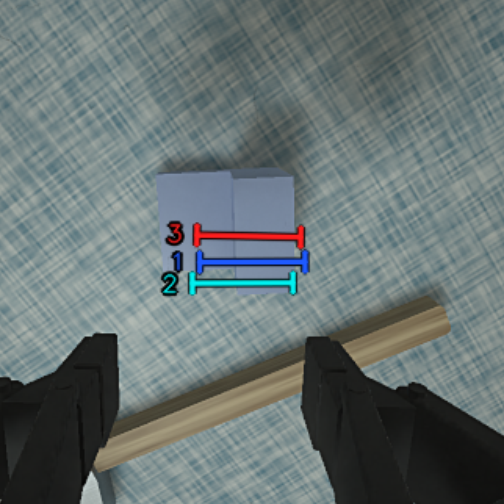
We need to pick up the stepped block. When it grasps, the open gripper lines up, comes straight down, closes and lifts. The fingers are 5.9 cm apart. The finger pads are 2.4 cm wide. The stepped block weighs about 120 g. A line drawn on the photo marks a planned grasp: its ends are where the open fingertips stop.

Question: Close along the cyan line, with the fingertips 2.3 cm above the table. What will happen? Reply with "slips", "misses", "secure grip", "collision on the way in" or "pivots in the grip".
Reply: secure grip
